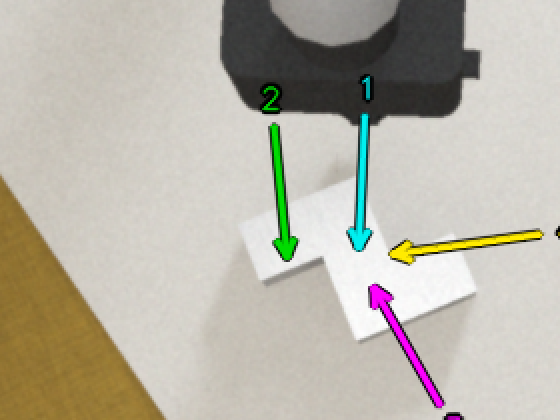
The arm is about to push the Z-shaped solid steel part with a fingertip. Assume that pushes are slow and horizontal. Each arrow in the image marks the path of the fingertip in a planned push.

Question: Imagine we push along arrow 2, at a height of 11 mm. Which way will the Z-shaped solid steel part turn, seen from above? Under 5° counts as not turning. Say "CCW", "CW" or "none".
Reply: CCW

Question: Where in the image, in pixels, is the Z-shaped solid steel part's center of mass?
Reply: (358, 260)

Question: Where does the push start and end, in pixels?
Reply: From (274, 126) to (287, 256)
